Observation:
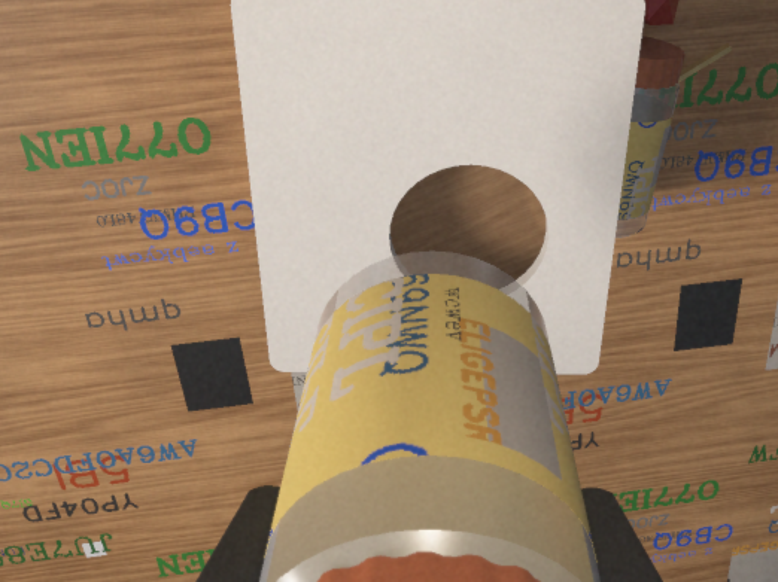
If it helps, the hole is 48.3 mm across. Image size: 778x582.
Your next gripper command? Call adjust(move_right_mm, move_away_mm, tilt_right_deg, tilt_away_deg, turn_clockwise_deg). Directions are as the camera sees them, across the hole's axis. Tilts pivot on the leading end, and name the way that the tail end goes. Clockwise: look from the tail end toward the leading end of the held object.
adjust(10.0, 19.1, 0, 0, 0)
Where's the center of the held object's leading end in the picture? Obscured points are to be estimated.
(431, 346)
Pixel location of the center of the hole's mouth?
(468, 238)
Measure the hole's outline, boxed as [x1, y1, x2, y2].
[389, 165, 548, 304]
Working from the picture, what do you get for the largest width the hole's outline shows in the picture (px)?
159 px
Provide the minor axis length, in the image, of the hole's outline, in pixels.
139 px
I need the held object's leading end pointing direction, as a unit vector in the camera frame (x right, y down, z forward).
[0.00, -0.46, 0.89]
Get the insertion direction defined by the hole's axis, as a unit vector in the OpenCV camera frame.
[0.00, -0.46, 0.89]
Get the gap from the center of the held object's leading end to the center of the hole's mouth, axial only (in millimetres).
79.9 mm
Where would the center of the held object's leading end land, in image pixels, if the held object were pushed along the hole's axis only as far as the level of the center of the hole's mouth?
(432, 182)
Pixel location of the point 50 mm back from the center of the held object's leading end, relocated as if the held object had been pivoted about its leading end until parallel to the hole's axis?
(430, 551)
